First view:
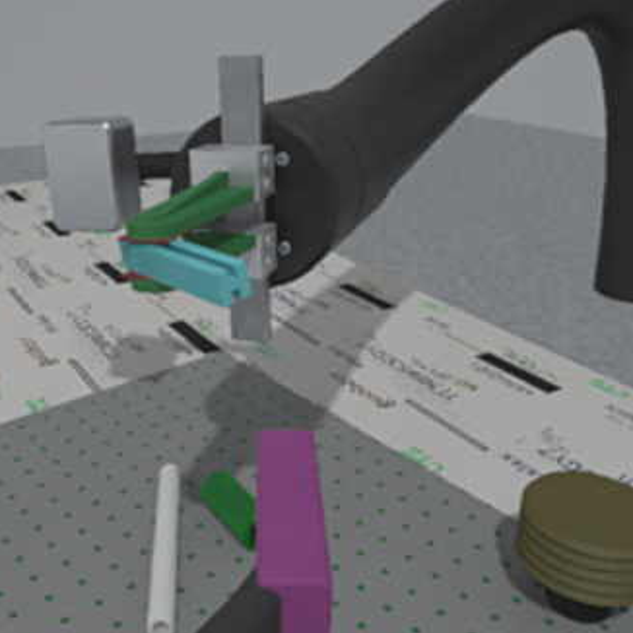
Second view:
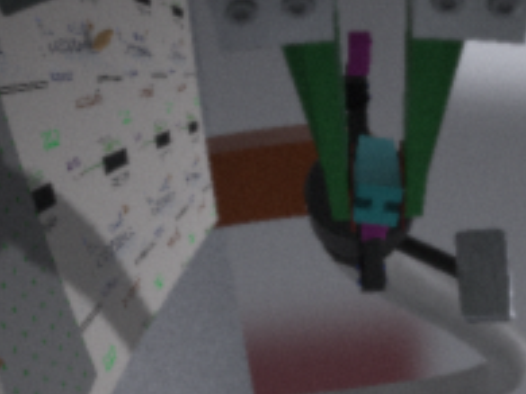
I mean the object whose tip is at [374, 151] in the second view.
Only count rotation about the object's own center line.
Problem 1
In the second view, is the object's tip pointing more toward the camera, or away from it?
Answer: away

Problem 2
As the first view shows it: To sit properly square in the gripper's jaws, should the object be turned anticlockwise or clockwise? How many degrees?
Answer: 10.4° clockwise

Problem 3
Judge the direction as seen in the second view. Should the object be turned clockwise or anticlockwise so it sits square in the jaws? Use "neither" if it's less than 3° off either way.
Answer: anticlockwise
